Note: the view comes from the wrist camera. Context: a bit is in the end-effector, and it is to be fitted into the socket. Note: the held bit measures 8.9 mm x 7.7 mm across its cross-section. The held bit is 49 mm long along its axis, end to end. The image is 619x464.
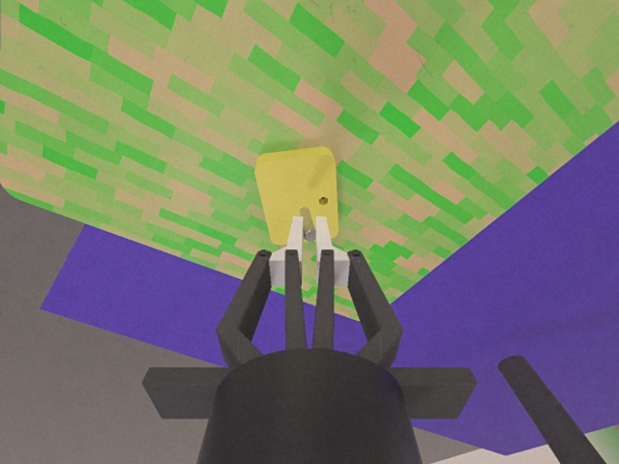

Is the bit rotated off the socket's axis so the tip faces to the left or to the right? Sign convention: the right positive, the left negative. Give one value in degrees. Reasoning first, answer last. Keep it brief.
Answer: Tip at (304,211)
30 mm back along its center line: (307,225)
If it were straight, that would be at (306,234)
The difference has a component of 2.8 px to the right
At about 1.38 px/mm, that's 2.8 / 1.38 = 2.0 mm
Its rear end leans asin(2.0 / 30) = 4° that way, so its tip points to the left
Answer: -4

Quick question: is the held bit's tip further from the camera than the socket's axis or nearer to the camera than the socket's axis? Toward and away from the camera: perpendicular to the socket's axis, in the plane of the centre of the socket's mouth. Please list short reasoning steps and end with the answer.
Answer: Tip at (304,211), socket at (323,201)
Gap along the axis ≈ 22.7 mm
Pushed straight in, it lands at (302,197)
Its miss has a component of 7.1 px nearer to the camera
Scale that way ≈ 0.97 px/mm
Offset = 7.1 / 0.97 = 7.3 mm
Answer: nearer

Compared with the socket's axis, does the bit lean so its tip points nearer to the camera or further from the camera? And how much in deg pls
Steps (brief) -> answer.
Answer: If it were straight, the bit would be seen about 34° from end-on
It's seen about 20° from end-on
Its rear end leans 34 - 20 = 14° nearer to the camera, so its tip points further from the camera
Answer: 14° further

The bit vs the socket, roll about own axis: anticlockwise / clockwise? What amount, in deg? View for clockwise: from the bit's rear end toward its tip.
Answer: Hard to tell from this view: probably between 10° clockwise and 18° anticlockwise. I'd look again from closer, or from another side.
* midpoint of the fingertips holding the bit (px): (309,227)
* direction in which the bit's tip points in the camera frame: [-0.10, -0.40, 0.91]
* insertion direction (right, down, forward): [-0.07, -0.62, 0.78]
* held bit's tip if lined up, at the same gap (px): (326,215)
